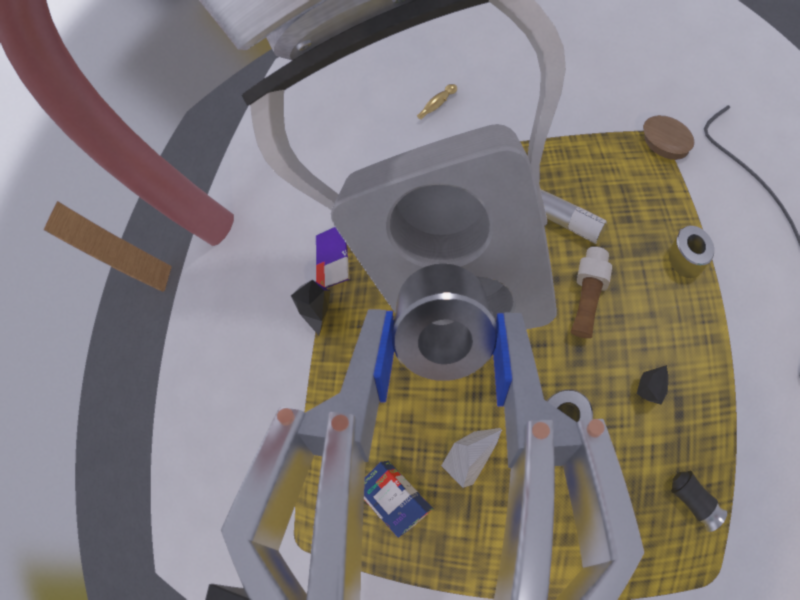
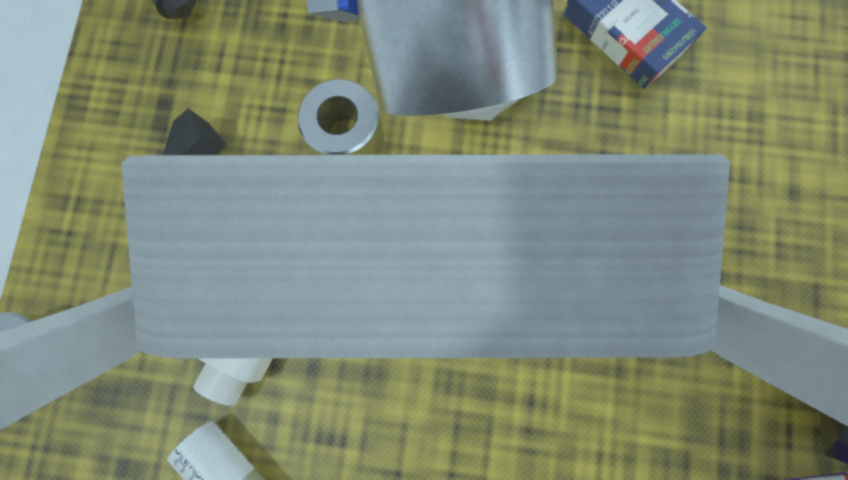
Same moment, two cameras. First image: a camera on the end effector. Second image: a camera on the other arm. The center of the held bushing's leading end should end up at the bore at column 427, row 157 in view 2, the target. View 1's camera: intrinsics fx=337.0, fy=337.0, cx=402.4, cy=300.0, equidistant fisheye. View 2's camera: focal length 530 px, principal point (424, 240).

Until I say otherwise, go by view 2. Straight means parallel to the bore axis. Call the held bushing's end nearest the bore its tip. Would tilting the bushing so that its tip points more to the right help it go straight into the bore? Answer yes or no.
no
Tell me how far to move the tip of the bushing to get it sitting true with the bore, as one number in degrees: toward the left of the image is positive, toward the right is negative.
10°
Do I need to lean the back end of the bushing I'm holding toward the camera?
No.
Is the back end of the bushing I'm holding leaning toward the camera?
Yes.
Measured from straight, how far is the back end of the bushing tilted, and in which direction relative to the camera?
18°, toward the camera
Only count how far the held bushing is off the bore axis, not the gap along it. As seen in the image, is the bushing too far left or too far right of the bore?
Too far right
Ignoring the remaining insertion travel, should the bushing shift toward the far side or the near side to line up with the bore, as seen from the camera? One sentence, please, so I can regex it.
It should shift toward the far side.
